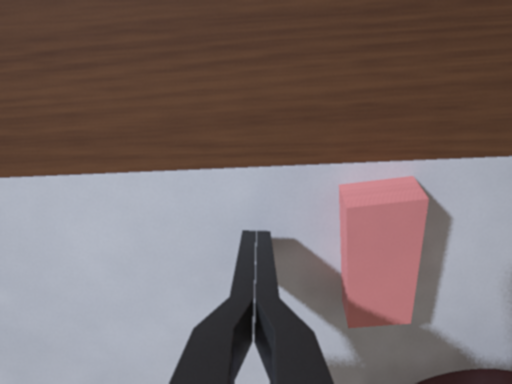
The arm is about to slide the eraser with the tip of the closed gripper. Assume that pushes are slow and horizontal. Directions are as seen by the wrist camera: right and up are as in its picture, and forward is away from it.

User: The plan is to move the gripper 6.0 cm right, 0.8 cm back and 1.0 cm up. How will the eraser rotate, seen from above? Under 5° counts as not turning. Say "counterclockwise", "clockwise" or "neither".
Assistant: clockwise
